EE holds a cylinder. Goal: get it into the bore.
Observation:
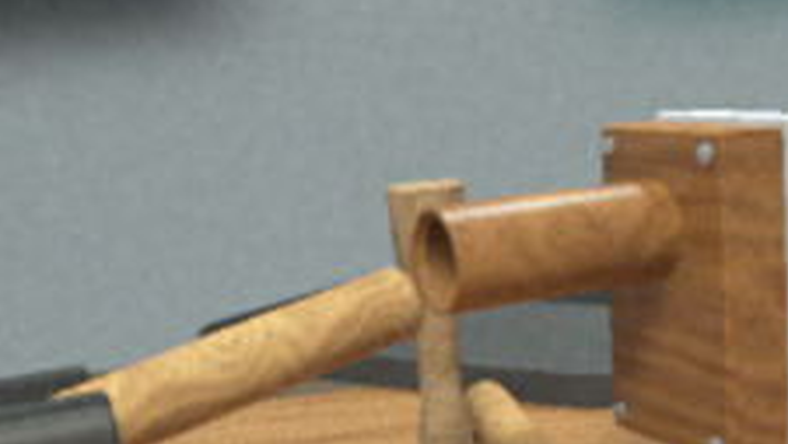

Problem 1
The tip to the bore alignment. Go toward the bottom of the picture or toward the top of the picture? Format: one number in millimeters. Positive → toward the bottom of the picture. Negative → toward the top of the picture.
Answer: -7.8
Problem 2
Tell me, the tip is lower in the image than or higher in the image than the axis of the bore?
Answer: Lower
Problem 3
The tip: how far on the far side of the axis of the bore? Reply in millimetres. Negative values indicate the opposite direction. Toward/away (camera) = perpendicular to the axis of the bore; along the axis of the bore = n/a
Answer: 1.1
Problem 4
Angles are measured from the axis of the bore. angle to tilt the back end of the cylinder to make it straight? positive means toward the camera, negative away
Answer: -7°
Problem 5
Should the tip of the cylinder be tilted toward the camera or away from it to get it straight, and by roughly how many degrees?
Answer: Toward the camera, 7°
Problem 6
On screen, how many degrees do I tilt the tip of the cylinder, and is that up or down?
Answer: 11°, down
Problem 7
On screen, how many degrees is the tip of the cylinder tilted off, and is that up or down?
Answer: 11°, up
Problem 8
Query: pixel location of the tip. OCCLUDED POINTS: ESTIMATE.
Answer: (406,300)
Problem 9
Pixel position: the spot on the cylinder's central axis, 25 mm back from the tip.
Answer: (315,336)
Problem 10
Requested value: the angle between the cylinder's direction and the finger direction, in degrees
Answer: 13
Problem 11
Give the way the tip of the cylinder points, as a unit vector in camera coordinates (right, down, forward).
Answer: [0.73, -0.32, 0.61]
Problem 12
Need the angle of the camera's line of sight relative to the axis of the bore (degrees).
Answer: 66
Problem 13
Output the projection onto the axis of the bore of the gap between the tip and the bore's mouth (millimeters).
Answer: 8.1
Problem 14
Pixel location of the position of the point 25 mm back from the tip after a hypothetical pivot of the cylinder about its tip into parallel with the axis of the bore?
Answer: (305,316)
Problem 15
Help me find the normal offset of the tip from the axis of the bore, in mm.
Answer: 7.9
